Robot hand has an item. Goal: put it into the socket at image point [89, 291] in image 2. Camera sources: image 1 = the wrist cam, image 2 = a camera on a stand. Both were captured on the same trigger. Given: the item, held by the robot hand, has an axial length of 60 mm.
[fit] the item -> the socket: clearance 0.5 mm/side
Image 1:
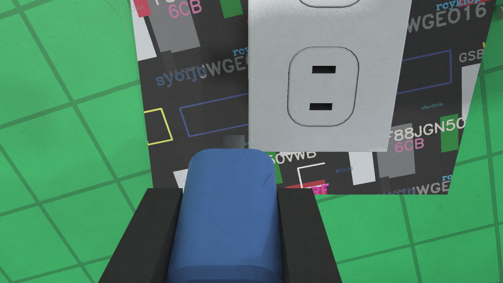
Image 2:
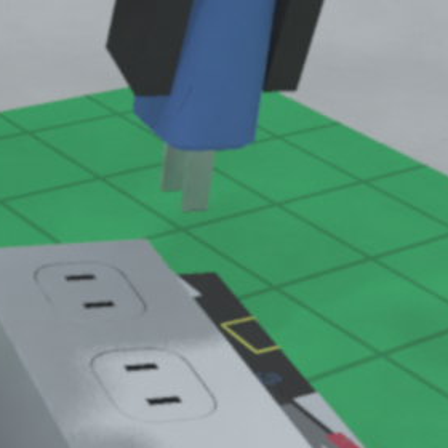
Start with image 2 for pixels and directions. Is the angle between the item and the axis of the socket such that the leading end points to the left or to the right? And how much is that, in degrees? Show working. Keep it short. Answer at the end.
Leading end at [182, 200]
30 mm back along its center line: [198, 81]
If it were straight, that would be at [201, 83]
The difference has a component of 3.3 px to the left
At about 4.37 px/mm, that's 3.3 / 4.37 = 0.8 mm
Its rear end leans asin(0.8 / 30) = 2° that way, so its leading end points to the right
=> right, 2°
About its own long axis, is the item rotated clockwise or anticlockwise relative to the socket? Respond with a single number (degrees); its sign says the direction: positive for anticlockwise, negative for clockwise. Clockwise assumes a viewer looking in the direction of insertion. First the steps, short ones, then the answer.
Across its leading end, its midline runs from [170, 201] to [194, 199]
Matched to the socket, that would run from [170, 201] to [194, 199]
So it's rolled about 0°
=> 0
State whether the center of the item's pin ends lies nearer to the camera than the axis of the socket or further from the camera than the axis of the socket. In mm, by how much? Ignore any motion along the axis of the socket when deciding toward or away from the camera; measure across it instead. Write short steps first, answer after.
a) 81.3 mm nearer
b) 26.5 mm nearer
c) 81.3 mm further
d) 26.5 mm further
Image 2: leading end at [182, 200], socket at [89, 291]
Image 1: leading end at [234, 154], socket at [322, 88]
Let g be the gap along the axis, d the offset away from image 2's camera, and s the offset to the right in image 2
s ≈ 18.5 mm
In image 2 it looks 24.5 mm out along the axis: 0.88 g + 0.48 d - 0.01 s = 24.5
In image 1 it looks -32.0 mm across the axis (right is positive): -0.74 d - 0.67 s = -32.0
Solving: g = 13.6 mm, d = 26.5 mm
=> d
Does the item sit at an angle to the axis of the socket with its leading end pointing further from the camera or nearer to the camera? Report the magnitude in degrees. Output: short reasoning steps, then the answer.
If it were straight, the item would be seen about 65° from end-on
It's seen about 68° from end-on
Its rear end leans 68 - 65 = 3° further from the camera, so its leading end points nearer to the camera
=> nearer, 3°
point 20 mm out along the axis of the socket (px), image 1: [332, 115]
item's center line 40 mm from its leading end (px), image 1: [229, 249]
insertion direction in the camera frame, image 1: [0.00, -0.48, 0.88]
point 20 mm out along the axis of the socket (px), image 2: [99, 213]
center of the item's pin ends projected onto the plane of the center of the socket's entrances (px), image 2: [174, 250]
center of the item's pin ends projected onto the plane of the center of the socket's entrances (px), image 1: [235, 133]
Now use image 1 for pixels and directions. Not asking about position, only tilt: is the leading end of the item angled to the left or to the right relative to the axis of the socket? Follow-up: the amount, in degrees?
right, 1°
